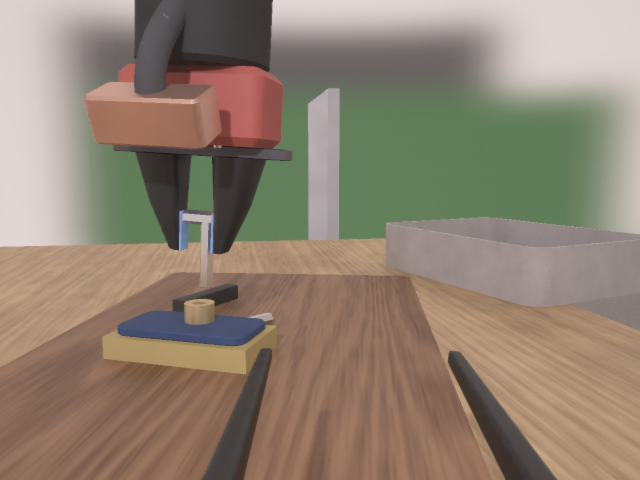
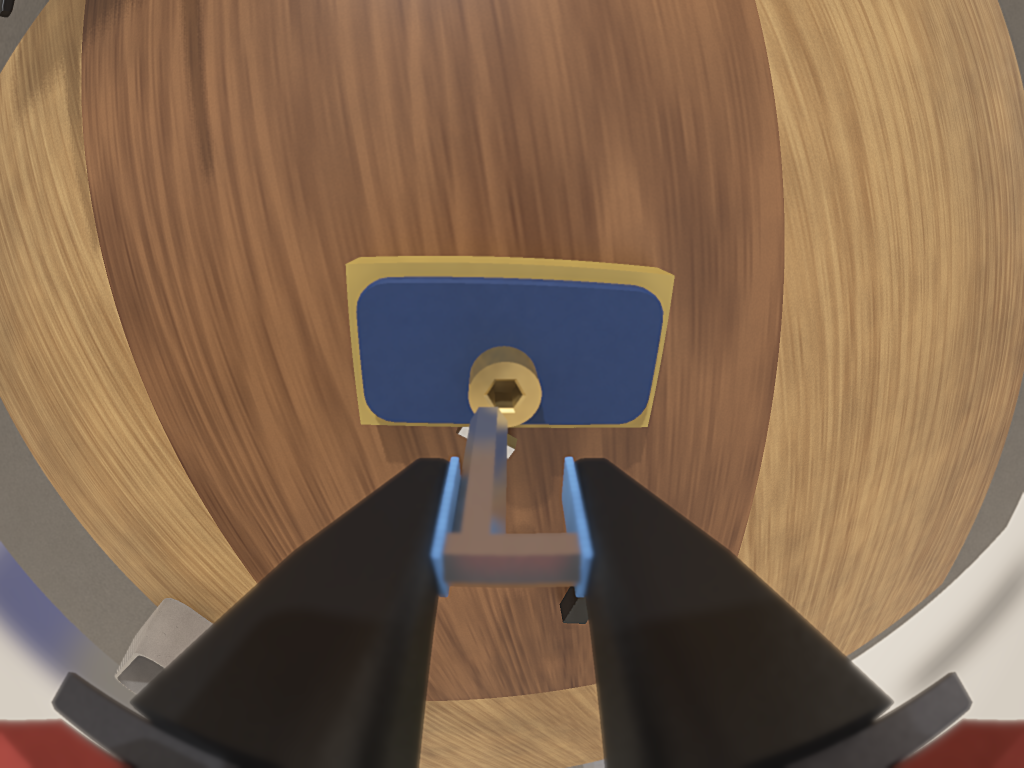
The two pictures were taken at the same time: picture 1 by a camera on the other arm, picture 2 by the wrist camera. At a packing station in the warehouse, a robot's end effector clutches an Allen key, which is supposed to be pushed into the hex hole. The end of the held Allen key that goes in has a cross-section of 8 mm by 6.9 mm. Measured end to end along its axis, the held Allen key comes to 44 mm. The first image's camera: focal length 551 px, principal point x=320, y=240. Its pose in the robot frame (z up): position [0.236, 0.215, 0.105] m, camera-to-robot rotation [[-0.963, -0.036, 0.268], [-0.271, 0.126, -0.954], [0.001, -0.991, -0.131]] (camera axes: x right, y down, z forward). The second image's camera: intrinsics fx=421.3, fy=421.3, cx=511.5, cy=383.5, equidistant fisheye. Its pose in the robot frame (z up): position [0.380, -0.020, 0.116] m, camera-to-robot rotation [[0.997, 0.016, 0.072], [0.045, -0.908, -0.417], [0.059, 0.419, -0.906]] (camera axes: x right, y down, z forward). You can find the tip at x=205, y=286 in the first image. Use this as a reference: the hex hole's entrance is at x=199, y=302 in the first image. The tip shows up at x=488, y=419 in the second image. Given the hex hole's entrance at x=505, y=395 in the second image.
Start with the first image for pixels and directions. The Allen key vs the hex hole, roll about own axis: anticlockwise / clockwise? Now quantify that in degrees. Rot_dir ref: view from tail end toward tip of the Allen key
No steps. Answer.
3° anticlockwise

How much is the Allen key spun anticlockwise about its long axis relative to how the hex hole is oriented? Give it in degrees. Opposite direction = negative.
+3

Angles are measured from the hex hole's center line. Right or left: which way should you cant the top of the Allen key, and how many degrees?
Left, 3 degrees

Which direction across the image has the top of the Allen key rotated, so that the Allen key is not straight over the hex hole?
Right

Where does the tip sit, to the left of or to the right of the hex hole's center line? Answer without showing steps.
Right

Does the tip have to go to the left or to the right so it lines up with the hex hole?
Left

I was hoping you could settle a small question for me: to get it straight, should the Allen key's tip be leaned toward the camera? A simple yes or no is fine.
Yes

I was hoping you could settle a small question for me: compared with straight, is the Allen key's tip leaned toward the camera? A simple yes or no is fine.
No
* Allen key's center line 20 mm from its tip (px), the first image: x=206, y=252
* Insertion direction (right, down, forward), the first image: [0.00, 0.99, 0.13]
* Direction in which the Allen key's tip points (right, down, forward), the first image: [-0.06, 0.99, 0.15]
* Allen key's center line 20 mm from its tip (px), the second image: x=483, y=476
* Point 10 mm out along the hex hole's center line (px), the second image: x=507, y=416
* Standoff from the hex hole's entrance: 9.1 mm
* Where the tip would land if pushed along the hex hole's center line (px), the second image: x=488, y=400
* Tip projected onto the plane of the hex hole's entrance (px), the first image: x=206, y=302

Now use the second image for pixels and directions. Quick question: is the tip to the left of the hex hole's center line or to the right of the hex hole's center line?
Left

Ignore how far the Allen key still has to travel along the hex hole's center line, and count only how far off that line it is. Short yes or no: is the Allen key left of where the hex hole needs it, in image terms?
Yes
